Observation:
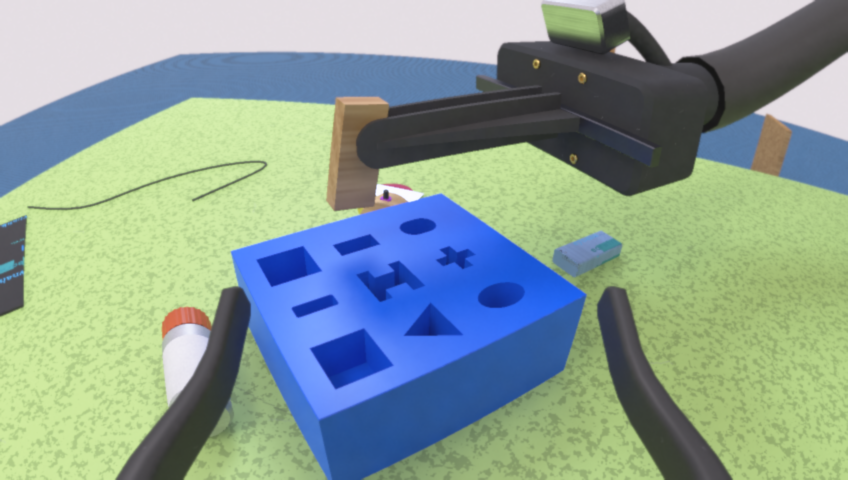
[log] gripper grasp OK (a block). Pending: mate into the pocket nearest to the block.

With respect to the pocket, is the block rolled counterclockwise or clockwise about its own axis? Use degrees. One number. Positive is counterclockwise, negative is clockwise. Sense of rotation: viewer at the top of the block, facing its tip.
-3
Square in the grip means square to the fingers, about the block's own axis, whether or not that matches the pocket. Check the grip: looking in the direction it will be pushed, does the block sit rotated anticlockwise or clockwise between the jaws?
It sits rotated anticlockwise between the jaws.
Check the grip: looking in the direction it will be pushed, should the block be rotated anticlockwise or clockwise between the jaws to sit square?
It should be rotated clockwise between the jaws.
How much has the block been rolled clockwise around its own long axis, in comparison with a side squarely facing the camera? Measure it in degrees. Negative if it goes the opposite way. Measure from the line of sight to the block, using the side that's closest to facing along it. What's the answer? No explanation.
-26
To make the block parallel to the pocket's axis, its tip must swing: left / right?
Right
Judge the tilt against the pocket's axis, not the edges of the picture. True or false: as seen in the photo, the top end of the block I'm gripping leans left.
False
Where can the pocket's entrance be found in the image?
(356, 244)
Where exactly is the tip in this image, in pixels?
(350, 203)
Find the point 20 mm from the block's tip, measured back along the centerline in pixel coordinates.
(354, 161)
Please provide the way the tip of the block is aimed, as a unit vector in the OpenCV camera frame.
[-0.17, 0.84, 0.51]
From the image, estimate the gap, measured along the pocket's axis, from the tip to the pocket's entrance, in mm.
20 mm
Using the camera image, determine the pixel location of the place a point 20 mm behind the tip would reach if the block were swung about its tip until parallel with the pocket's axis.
(348, 160)
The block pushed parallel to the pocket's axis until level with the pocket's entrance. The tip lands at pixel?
(352, 242)
